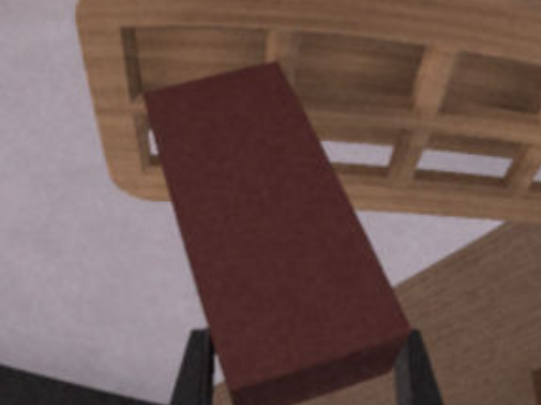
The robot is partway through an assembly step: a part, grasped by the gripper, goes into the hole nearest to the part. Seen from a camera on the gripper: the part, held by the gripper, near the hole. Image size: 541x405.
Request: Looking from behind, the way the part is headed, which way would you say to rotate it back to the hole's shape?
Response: Clockwise.

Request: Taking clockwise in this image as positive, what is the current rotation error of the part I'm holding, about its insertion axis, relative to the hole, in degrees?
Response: -5°

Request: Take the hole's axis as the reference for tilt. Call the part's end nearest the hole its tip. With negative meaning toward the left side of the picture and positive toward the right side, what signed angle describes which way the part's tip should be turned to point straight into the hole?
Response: +19°

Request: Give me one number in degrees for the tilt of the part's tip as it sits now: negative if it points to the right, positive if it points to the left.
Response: +19°

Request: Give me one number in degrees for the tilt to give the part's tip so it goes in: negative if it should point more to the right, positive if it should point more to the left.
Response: -19°

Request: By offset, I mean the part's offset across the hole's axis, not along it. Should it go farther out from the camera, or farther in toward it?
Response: Farther in toward the camera, 5 mm.

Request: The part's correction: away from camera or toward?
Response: Toward the camera.

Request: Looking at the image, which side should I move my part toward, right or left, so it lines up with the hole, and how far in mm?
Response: Left, 5 mm
